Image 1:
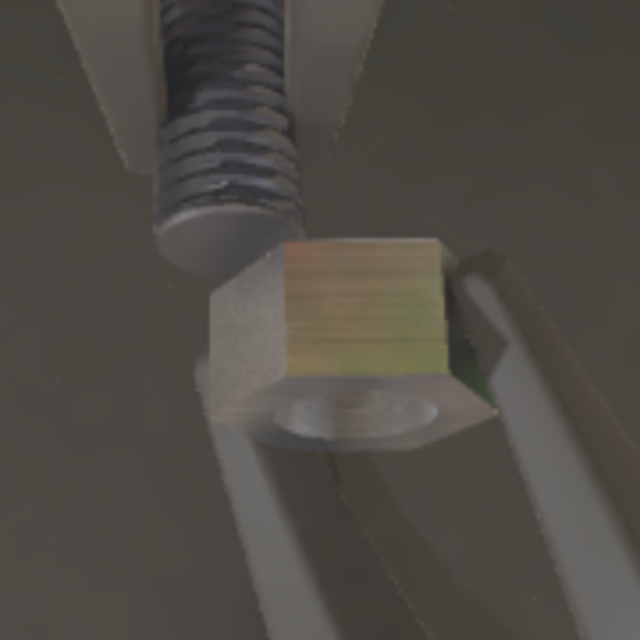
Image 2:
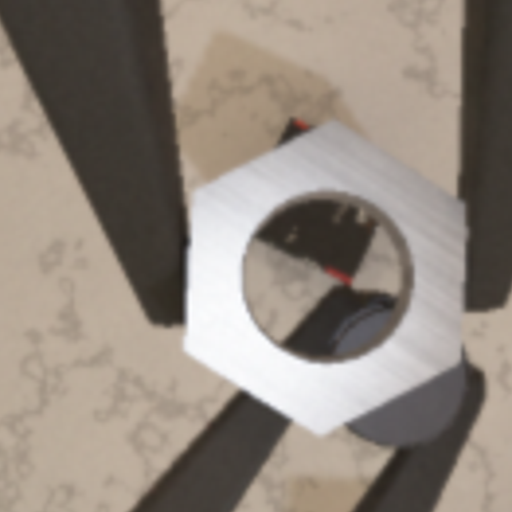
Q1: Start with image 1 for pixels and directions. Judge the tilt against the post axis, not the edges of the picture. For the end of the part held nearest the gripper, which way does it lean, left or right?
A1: left
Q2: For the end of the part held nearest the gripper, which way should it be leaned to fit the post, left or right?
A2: right
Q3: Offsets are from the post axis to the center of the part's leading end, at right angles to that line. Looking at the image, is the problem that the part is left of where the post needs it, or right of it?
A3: It's right of it.
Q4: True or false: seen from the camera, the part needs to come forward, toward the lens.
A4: True
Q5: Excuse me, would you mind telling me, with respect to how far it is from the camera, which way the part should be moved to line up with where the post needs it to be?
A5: Nearer the camera
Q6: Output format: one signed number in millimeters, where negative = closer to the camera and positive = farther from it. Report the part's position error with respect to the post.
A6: 6.7
